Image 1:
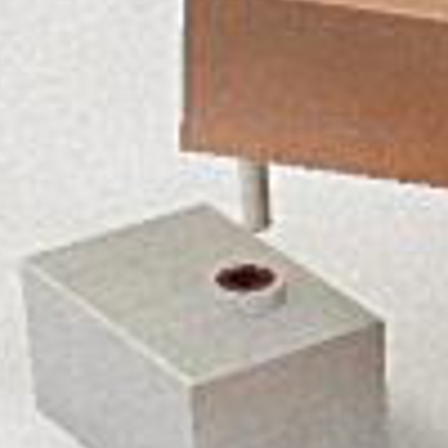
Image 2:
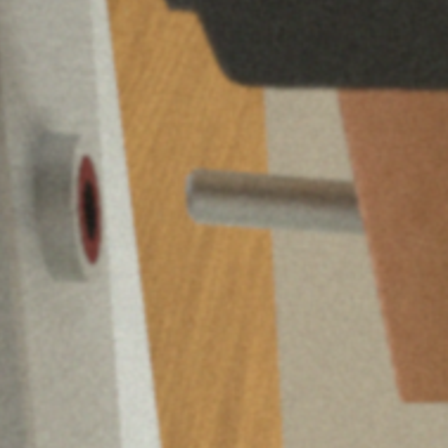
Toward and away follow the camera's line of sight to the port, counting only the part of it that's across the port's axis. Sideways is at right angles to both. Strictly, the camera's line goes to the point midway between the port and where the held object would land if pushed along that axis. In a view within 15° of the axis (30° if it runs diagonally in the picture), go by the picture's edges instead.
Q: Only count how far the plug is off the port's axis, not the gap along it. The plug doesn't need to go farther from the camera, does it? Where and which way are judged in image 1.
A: Yes, it does.

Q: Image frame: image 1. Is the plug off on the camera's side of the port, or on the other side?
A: the camera's side

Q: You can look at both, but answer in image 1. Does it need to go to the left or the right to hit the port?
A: left

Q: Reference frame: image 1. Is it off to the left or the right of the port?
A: right

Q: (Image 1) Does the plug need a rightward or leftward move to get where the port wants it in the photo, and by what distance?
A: Leftward, 2.0 mm
